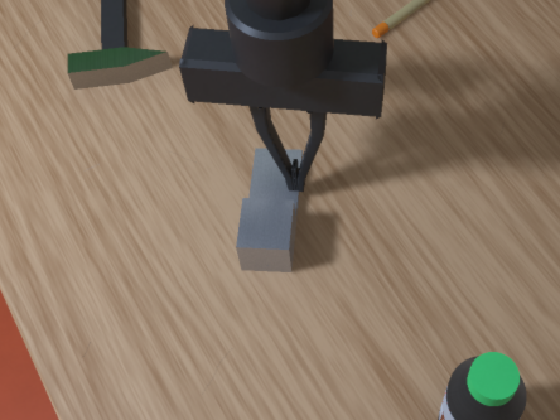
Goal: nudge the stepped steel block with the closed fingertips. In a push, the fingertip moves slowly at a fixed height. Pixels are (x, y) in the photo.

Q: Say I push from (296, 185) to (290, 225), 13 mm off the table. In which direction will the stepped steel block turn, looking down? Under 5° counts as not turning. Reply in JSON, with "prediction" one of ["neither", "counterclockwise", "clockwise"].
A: {"prediction": "clockwise"}
